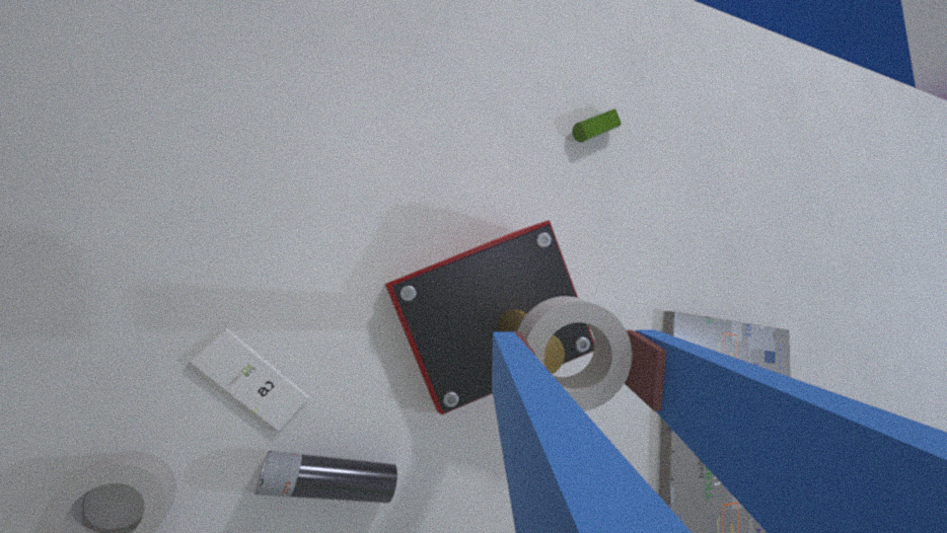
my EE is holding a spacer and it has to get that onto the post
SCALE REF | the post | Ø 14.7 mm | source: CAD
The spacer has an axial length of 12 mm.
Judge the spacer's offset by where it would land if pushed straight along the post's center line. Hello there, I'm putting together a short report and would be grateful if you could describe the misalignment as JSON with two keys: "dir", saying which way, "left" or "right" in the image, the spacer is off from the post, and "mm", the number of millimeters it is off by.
{"dir": "right", "mm": 4}

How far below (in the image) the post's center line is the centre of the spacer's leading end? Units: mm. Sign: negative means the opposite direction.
-5

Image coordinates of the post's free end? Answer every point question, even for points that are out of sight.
x=542, y=354

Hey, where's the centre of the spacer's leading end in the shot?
x=563, y=345

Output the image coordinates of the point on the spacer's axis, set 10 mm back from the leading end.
x=575, y=355

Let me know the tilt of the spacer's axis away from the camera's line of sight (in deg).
23 degrees

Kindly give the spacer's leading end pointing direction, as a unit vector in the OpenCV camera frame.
[-0.09, -0.04, 1.00]

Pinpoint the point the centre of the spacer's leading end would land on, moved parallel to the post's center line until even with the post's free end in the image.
x=555, y=339

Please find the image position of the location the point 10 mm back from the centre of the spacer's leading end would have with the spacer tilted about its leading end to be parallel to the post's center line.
x=575, y=355
